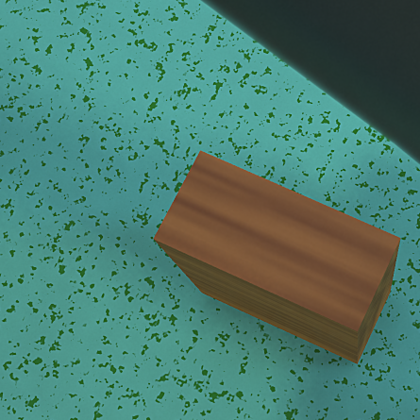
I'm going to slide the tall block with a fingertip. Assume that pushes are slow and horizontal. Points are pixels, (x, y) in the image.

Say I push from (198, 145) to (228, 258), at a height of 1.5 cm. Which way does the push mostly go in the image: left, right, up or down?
down

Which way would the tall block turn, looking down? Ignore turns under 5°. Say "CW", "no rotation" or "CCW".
CCW
